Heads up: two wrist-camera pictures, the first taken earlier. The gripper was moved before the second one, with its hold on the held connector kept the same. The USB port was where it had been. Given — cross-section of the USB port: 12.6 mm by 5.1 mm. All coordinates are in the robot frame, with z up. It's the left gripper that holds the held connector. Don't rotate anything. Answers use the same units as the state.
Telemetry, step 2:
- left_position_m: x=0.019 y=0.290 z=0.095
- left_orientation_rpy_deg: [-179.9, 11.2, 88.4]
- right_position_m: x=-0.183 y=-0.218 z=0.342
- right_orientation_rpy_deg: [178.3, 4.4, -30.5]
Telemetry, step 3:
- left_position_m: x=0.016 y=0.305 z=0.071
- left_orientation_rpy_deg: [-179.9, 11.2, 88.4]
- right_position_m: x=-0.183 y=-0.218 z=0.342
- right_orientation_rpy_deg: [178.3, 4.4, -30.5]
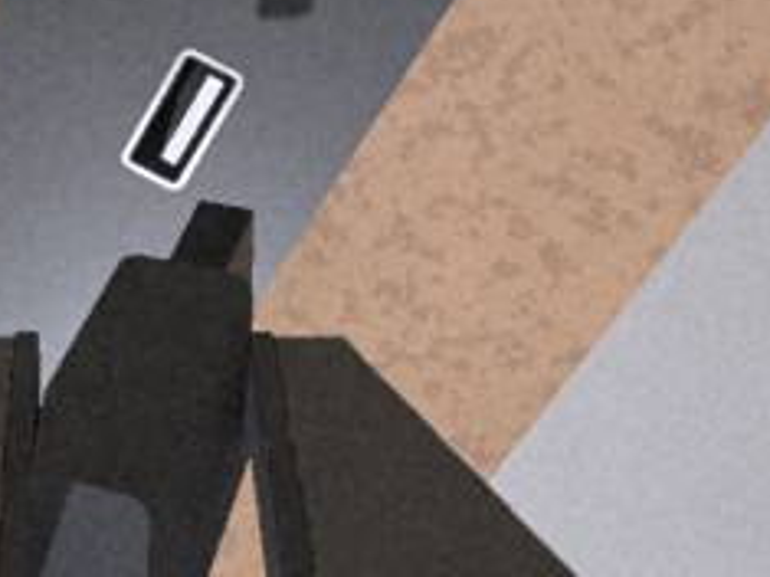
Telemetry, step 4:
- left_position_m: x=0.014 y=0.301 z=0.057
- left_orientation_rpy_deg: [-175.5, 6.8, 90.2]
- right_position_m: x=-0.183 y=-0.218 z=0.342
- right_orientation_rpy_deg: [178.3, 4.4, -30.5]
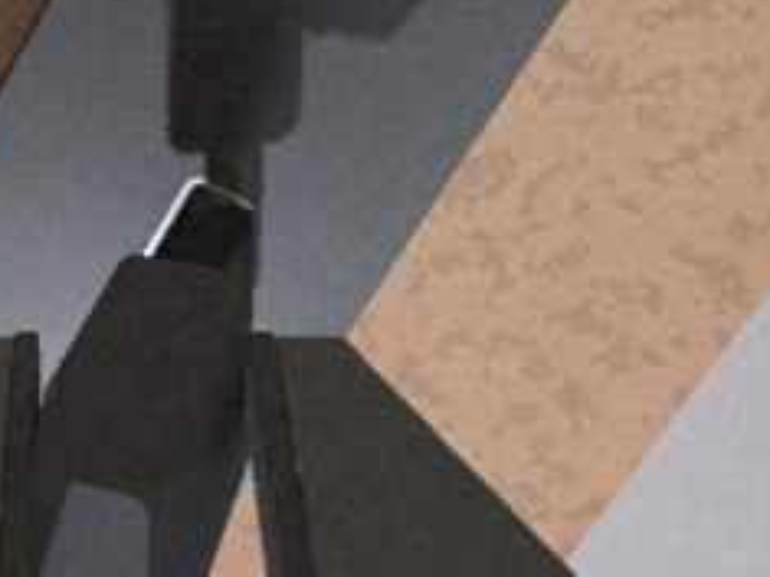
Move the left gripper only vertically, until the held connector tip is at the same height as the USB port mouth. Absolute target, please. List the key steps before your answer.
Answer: Now at x=0.014 y=0.301 z=0.057
Move by x=0.000 y=0.000 z=-0.002
x: 0.014 + 0.000 = 0.014
y: 0.301 + 0.000 = 0.301
z: 0.057 - 0.002 = 0.055
Answer: x=0.014 y=0.301 z=0.055
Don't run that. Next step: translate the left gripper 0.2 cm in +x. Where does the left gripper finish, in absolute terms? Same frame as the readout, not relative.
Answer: x=0.016 y=0.301 z=0.057
